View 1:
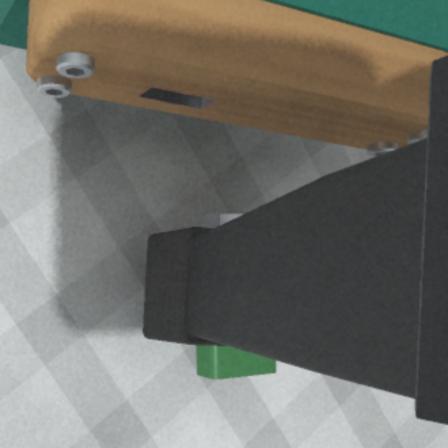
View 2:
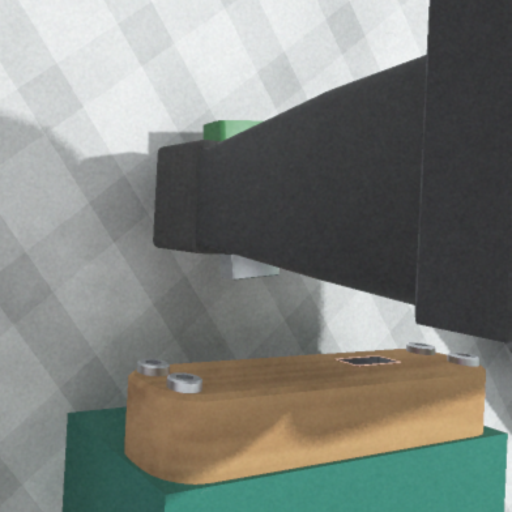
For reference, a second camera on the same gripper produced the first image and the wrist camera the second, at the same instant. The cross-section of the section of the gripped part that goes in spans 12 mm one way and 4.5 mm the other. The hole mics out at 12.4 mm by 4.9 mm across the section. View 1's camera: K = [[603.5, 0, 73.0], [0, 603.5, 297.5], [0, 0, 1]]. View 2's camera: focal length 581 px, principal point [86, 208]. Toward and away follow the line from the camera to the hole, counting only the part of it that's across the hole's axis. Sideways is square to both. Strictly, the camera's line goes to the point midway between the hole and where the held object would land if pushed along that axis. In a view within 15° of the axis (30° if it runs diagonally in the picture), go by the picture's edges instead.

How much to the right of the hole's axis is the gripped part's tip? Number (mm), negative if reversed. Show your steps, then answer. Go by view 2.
Leading end at [250, 276], hole at [368, 360]
Gap along the axis ≈ 15.9 mm
Pushed straight in, it lands at [246, 352]
Its miss has a component of 122.5 px to the left
Scale that way ≈ 5.13 px/mm
Offset = 122.5 / 5.13 = 23.9 mm
Answer: -23.9
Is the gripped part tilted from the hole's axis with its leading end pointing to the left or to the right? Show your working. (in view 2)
Leading end at [250, 276]
30 mm back along its center line: [242, 136]
If it were straight, that would be at [257, 136]
The difference has a component of 14.8 px to the left
At about 4.85 px/mm, that's 14.8 / 4.85 = 3.1 mm
Its back end leans asin(3.1 / 30) = 6° that way, so its leading end points to the right
Answer: right
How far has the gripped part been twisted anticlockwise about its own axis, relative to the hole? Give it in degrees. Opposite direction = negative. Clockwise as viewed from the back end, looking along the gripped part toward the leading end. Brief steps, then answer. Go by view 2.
Across its leading end, its midline runs from [226, 279] to [272, 274]
Matched to the hole, that would run from [227, 279] to [271, 274]
So it's rolled about 2° clockwise
Answer: -2
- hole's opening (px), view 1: [177, 98]
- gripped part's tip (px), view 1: [236, 213]
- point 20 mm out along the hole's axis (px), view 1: [171, 214]
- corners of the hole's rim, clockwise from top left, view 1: [138, 96], [151, 87], [216, 100], [200, 108]
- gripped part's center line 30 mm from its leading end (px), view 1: [236, 360]
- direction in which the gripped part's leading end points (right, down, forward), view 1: [-0.02, -1.00, -0.06]
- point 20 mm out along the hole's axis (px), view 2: [372, 265]
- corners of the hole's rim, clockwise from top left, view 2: [337, 359], [378, 356], [399, 362], [357, 365]
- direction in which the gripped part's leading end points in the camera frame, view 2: [0.05, 1.00, -0.02]
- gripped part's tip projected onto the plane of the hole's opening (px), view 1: [240, 135]
